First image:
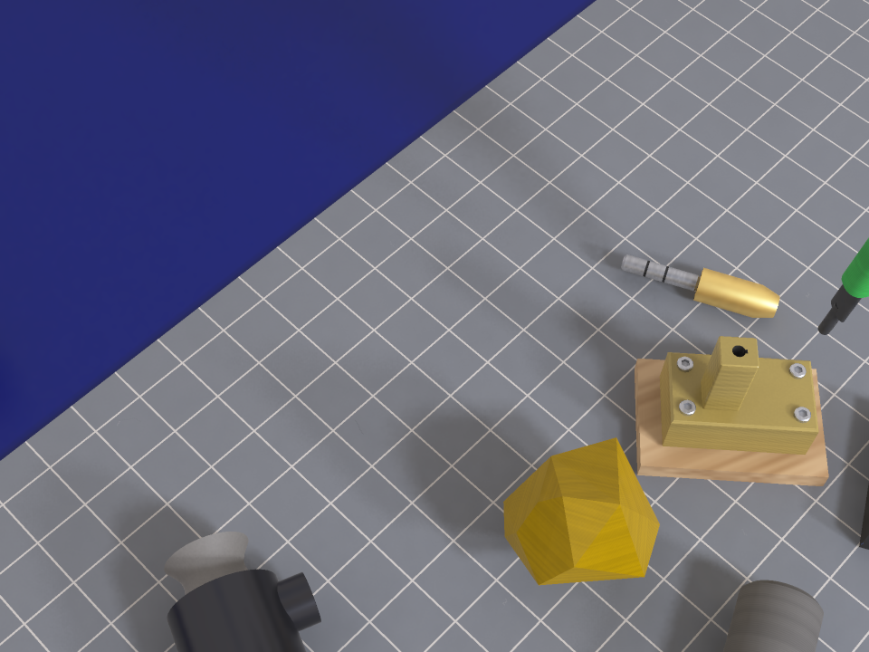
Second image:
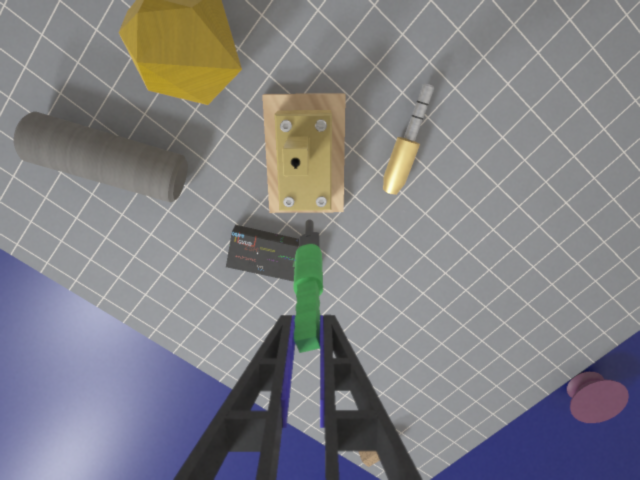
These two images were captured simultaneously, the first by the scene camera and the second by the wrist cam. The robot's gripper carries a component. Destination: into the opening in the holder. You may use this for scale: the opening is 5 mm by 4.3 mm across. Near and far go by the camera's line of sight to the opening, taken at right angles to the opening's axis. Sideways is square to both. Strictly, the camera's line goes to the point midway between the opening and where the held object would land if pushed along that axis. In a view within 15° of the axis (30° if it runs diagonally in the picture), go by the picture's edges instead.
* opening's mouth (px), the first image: (739, 351)
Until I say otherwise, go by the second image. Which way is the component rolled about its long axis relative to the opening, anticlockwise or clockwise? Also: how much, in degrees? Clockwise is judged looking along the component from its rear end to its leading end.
anticlockwise, 15 deg
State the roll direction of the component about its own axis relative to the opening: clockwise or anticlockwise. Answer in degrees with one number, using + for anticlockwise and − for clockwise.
15
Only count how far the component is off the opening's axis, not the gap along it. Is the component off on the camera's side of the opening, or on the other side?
the other side
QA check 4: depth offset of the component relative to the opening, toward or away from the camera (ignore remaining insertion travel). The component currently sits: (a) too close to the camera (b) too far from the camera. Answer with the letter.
b
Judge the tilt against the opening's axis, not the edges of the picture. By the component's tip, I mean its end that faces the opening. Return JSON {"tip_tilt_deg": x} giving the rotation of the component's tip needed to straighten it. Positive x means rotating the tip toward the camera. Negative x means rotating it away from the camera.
{"tip_tilt_deg": -6}
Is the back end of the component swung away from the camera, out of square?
Yes
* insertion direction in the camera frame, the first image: [-0.02, 0.53, 0.85]
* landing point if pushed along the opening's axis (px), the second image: (309, 218)
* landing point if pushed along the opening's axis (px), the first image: (817, 340)
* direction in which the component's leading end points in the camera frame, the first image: [-0.12, 0.53, 0.84]
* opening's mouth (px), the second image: (295, 162)
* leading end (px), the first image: (823, 330)
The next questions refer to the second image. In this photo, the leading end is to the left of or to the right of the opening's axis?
right
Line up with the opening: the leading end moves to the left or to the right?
left
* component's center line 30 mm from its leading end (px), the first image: (861, 277)
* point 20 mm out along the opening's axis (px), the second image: (293, 173)
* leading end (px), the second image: (309, 223)
